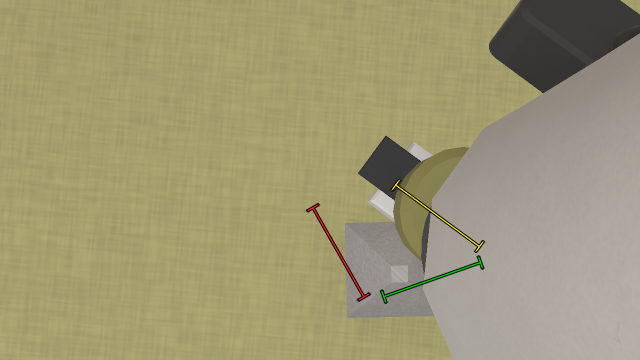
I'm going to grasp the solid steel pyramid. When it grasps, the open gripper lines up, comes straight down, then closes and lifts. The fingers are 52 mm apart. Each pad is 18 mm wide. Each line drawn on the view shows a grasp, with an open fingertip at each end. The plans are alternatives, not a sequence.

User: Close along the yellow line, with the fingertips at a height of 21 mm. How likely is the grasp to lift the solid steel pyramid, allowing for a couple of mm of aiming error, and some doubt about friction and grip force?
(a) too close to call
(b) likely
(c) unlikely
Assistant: c

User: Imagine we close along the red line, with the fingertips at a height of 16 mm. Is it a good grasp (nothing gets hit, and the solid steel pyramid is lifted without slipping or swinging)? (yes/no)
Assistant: no
